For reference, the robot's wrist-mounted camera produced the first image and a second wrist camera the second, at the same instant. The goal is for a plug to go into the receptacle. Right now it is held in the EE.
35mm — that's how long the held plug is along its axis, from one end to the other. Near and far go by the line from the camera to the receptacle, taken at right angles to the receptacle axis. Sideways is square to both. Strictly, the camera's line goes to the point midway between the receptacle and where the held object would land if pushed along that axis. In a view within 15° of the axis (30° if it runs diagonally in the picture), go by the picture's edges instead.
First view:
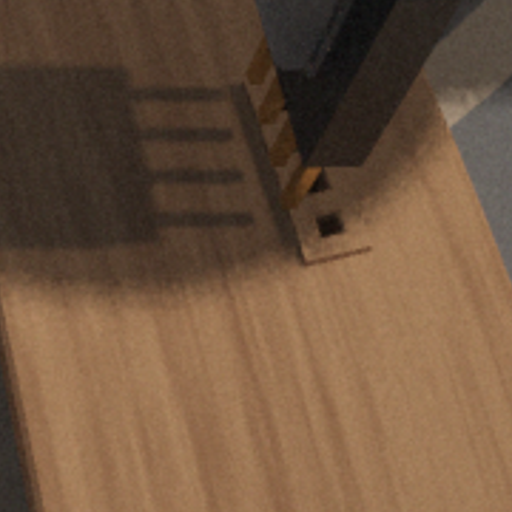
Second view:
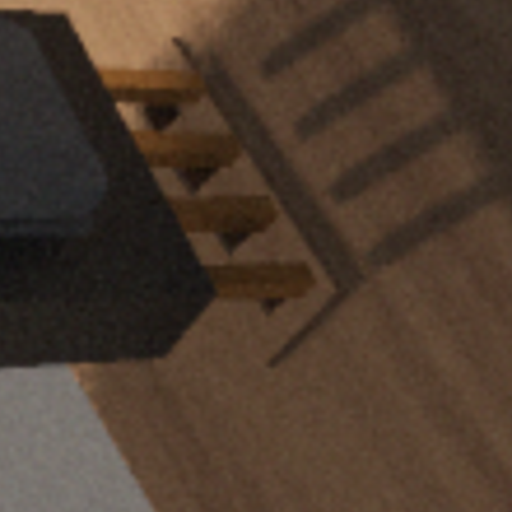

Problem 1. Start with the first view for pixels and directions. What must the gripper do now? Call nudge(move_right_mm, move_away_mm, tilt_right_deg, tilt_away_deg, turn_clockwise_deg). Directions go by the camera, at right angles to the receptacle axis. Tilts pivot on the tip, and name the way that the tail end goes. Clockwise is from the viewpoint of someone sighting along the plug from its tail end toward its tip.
nudge(4.0, -0.5, -12, -6, -4)
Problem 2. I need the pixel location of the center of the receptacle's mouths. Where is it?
[306, 159]
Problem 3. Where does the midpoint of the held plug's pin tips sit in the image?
[270, 139]
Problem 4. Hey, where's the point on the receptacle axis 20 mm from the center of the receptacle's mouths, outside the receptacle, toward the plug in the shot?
[331, 42]
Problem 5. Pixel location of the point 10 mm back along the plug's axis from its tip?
[302, 79]
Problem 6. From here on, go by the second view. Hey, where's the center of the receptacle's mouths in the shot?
[214, 196]
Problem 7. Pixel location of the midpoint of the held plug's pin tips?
[249, 181]
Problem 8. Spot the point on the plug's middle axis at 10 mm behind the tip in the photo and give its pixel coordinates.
[125, 181]
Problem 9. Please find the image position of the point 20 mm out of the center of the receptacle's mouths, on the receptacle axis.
[0, 144]
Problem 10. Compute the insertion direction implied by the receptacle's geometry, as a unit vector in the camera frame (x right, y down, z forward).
[0.53, 0.15, 0.84]
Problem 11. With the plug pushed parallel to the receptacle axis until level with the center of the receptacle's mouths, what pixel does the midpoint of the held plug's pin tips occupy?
[265, 186]
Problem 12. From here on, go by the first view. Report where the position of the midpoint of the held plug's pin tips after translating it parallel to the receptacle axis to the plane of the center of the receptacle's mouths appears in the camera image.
[269, 148]
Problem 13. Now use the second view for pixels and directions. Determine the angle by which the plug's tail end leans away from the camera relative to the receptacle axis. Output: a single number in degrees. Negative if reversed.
8
